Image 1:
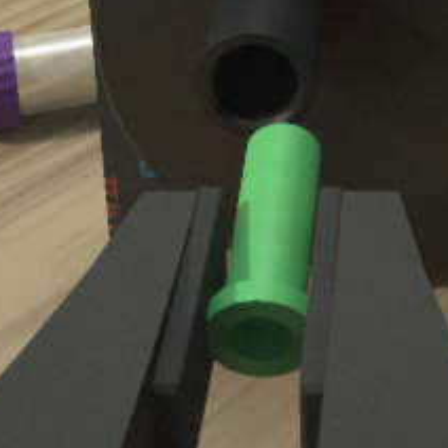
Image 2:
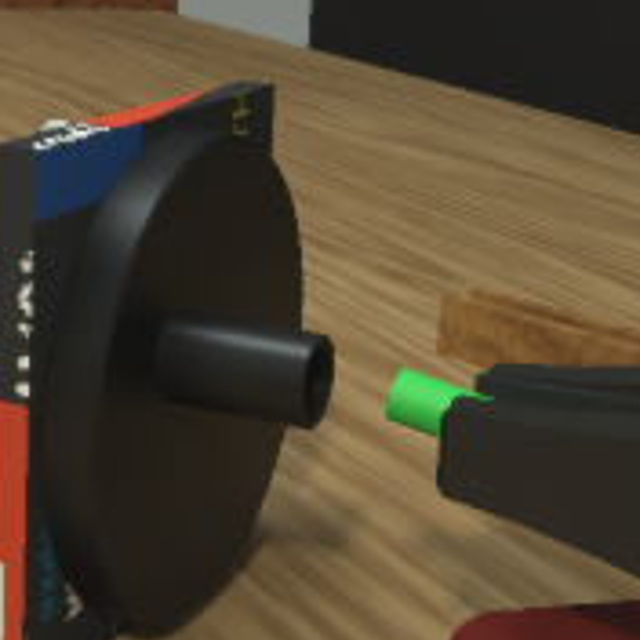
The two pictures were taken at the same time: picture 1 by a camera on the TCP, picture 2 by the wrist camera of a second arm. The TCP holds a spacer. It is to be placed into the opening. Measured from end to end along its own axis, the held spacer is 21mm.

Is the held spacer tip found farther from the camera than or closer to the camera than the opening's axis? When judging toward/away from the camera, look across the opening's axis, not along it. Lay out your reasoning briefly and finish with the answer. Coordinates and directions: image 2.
Image 2: tip at [396, 393], opening at [317, 382]
Image 1: tip at [283, 150], opening at [255, 87]
Let g be the gap along the axis, d the offset away from image 2's camera, and s the offset downward in image 2
s ≈ -0.4 mm
In image 2 it looks 10.5 mm out along the axis: 0.95 g + 0.33 d = 10.5
In image 1 it looks 4.1 mm across the axis (right is positive): 0.99 d - 0.12 s = 4.1
Solving: g = 9.6 mm, d = 4.1 mm
Answer: Farther
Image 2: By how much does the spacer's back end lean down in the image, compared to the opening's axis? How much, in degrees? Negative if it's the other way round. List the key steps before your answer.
Tip at [396, 393]
10 mm back along its center line: [467, 419]
If it were straight, that would be at [469, 407]
The difference has a component of 12.6 px down in the image
At about 7.67 px/mm, that's 12.6 / 7.67 = 1.6 mm
Its back end leans asin(1.6 / 10) = 9° that way, so its tip points up in the image
Answer: +9
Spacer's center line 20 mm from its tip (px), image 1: [261, 327]
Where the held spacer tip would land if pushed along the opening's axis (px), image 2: [328, 381]
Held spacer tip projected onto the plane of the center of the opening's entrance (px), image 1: [292, 94]
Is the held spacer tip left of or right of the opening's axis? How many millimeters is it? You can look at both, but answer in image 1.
Right, 4.1 mm
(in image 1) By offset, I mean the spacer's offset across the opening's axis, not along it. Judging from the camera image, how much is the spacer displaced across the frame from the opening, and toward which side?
4.1 mm toward the right
